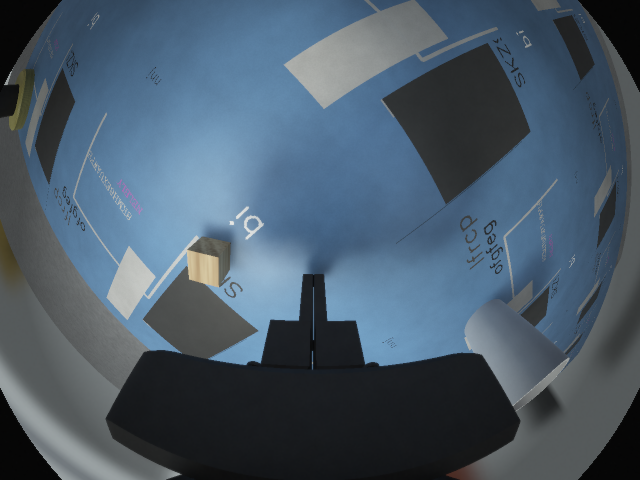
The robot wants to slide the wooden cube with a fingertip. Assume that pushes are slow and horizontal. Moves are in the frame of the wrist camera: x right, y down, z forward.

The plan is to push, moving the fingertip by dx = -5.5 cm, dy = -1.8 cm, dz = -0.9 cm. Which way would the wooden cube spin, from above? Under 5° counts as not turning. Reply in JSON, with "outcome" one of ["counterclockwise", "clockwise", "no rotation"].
{"outcome": "counterclockwise"}
